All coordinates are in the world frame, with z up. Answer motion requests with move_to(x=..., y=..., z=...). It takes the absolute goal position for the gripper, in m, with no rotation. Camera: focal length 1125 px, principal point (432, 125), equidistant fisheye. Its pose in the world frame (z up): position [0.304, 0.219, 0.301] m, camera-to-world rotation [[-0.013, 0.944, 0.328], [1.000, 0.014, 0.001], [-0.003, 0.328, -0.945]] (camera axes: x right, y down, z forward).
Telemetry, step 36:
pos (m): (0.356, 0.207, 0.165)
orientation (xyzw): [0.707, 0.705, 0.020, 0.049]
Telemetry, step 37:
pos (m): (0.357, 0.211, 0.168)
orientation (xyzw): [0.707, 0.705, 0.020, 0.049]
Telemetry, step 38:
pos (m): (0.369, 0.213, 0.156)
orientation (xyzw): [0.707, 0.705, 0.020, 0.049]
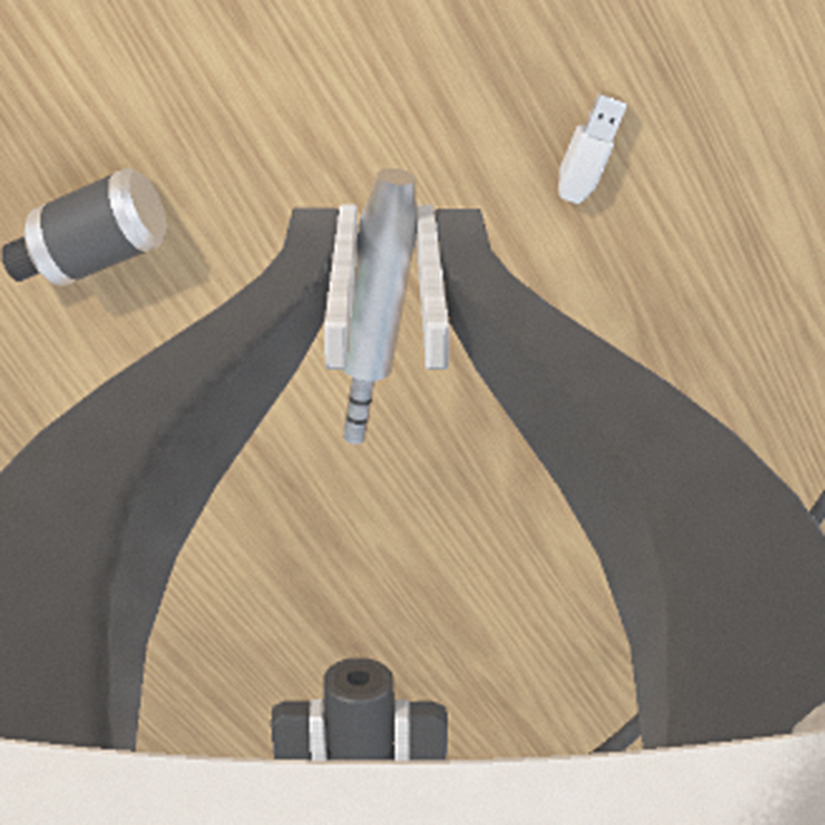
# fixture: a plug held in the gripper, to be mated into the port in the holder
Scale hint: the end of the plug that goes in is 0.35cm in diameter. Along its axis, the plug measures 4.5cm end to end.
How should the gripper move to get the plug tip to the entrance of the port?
move_to(x=0.414, y=0.213, z=0.164)

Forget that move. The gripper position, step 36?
(0.356, 0.207, 0.165)
